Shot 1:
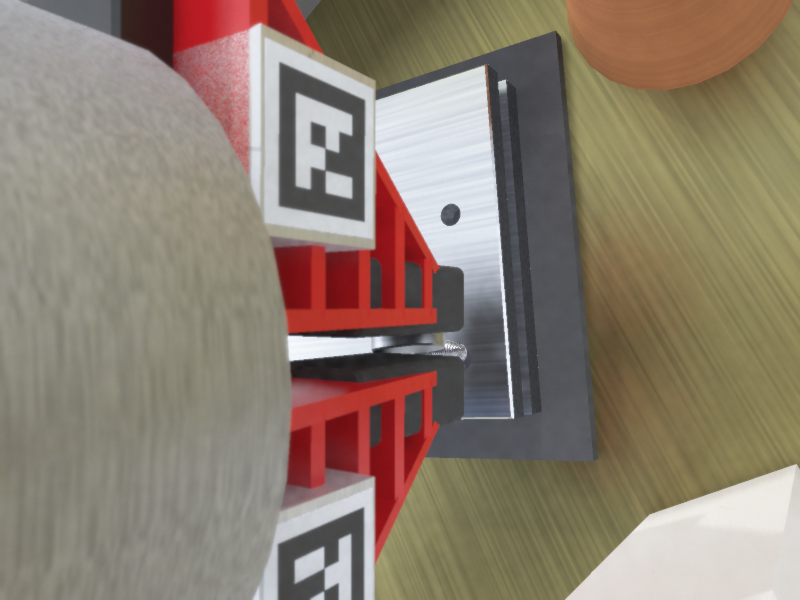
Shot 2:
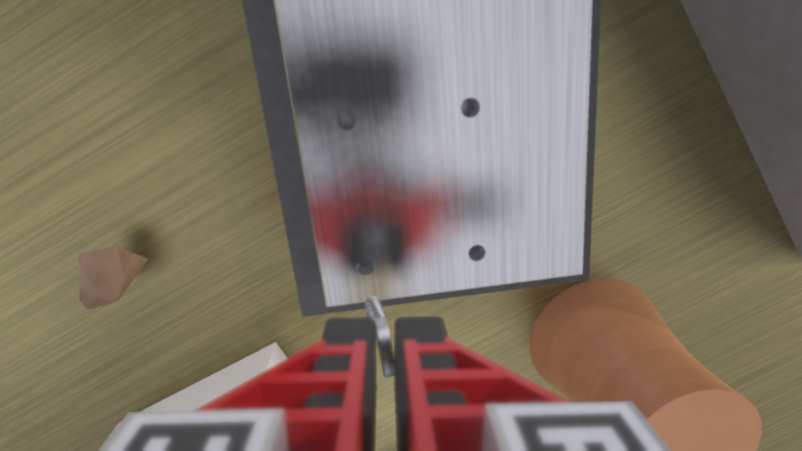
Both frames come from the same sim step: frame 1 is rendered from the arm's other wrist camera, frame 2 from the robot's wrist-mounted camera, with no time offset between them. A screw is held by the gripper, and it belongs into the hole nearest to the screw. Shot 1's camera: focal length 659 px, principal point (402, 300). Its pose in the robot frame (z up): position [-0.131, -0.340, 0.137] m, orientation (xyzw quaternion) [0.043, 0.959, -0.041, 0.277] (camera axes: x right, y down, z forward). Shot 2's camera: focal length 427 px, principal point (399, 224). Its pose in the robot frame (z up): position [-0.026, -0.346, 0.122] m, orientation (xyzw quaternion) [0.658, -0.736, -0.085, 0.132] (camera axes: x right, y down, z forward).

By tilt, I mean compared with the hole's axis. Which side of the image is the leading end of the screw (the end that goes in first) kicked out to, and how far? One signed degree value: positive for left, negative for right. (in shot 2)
6°
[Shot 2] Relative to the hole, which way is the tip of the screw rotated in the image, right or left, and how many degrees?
Left, 6 degrees
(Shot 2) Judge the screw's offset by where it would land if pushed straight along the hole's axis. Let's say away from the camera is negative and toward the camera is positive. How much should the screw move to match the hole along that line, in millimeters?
+5 mm
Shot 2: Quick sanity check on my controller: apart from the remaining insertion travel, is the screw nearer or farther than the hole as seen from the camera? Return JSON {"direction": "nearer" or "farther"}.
{"direction": "farther"}
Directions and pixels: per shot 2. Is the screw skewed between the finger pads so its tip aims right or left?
left
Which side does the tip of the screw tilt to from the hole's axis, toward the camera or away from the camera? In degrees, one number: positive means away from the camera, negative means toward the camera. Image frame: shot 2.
-1
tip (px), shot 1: (457, 353)
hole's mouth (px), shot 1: (460, 359)
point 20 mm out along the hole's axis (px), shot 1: (407, 361)
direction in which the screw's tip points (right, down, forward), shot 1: [0.51, 0.16, 0.84]
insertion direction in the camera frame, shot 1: [0.53, 0.06, 0.84]
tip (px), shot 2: (372, 303)
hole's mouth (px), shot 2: (365, 266)
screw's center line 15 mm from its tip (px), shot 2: (382, 338)
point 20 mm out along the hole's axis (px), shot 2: (366, 303)
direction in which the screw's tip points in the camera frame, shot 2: [-0.19, -0.32, 0.93]
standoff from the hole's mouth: 11 mm
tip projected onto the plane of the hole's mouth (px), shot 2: (371, 283)
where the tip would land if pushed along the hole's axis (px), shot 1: (482, 352)
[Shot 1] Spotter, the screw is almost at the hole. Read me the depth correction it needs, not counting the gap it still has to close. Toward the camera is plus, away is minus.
-5 mm
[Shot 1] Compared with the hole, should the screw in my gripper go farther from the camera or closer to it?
It should go farther from the camera.
